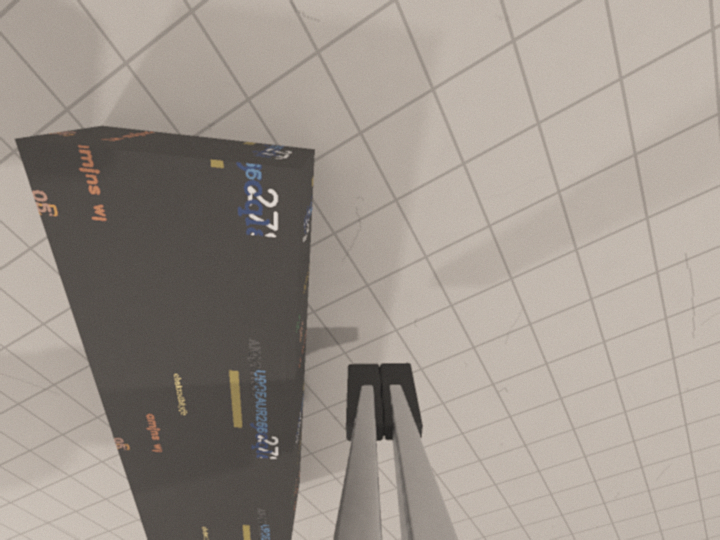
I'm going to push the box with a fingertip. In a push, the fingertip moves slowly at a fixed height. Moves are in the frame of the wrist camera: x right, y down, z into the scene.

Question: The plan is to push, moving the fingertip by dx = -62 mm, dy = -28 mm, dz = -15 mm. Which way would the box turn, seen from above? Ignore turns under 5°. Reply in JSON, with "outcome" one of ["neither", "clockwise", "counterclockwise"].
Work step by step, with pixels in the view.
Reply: The push goes from (379, 370) to (185, 296).
In the view, it goes mostly left.
The center of mass is at (216, 382). Projected to the push's height, it's at (205, 404).
The push's line passes above the center of mass.
Pushing left, above the center of mass, turns it counterclockwise.
Answer: {"outcome": "counterclockwise"}

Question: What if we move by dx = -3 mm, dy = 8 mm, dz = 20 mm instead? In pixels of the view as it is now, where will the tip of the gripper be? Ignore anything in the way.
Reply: (369, 375)

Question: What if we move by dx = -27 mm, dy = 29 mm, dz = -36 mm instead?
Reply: (282, 525)
